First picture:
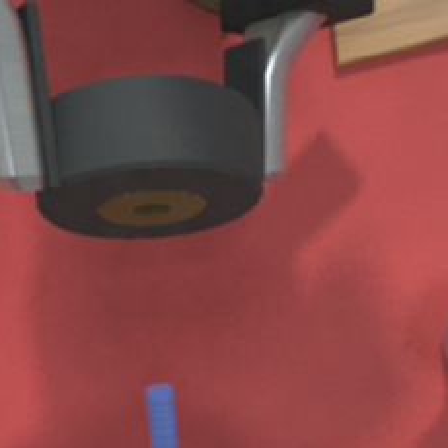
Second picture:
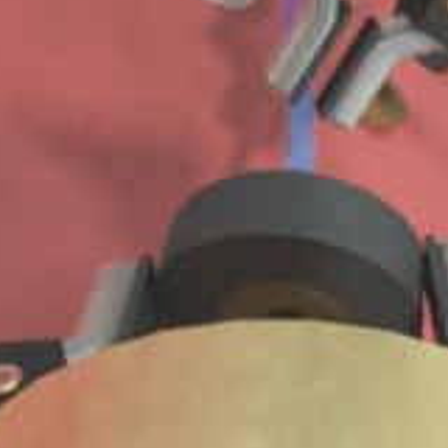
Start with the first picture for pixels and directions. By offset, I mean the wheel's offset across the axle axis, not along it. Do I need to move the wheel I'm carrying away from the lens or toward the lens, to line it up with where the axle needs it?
I need to move it away from the lens.
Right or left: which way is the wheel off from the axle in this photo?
It's off to the right.
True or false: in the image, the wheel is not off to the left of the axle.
True
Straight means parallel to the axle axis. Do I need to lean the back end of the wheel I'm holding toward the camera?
Yes.
